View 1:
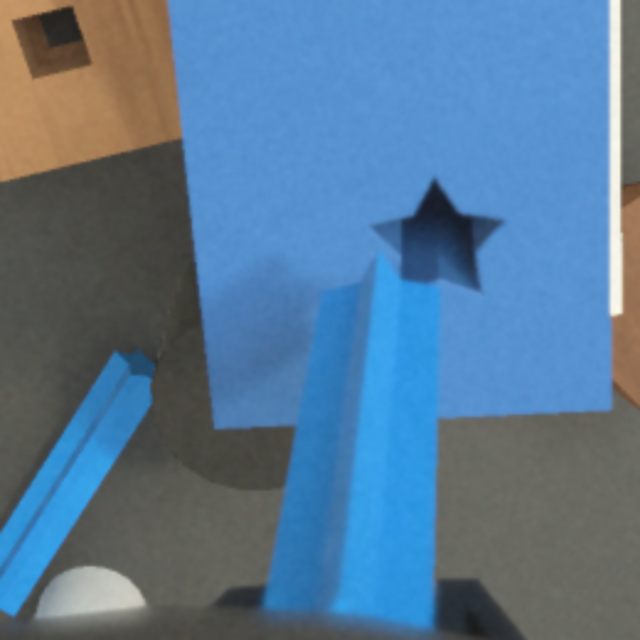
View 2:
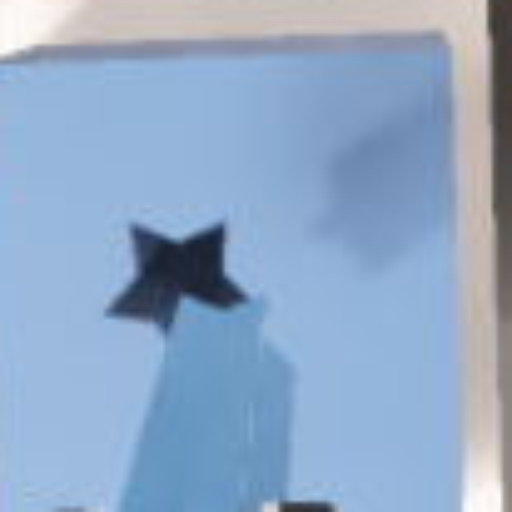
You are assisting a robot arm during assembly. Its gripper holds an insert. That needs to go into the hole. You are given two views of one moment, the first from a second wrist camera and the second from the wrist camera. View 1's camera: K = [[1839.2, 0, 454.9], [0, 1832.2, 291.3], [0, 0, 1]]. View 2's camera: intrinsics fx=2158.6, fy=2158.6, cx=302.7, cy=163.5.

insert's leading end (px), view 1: [382, 306]
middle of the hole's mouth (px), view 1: [437, 244]
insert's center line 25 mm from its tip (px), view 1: [371, 414]
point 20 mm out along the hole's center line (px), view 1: [441, 322]
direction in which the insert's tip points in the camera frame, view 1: [0.00, -0.38, 0.93]
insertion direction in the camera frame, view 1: [-0.03, -0.43, 0.90]
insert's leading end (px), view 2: [226, 350]
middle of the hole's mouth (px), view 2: [181, 286]
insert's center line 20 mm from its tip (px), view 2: [214, 413]
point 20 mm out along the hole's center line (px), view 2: [159, 324]
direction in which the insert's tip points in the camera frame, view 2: [0.01, -0.16, 0.99]
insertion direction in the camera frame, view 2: [0.04, -0.11, 0.99]
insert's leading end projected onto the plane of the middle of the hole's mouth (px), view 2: [242, 308]
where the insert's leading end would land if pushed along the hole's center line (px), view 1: [383, 227]
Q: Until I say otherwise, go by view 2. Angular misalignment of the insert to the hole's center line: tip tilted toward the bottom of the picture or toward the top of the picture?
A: up
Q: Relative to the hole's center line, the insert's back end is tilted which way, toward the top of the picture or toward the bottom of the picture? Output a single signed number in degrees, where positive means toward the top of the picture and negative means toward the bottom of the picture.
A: -3
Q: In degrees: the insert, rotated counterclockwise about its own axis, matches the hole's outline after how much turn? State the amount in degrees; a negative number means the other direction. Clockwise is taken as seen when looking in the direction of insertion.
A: 0
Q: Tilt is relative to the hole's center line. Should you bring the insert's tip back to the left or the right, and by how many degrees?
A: The right, 2°
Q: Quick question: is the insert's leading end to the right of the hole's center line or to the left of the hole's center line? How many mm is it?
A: 6.0 mm right
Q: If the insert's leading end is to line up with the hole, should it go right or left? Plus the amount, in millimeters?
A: 6.0 mm left
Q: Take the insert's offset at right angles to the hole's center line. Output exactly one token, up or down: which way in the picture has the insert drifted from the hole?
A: down
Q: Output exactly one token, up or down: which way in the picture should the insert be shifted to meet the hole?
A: up
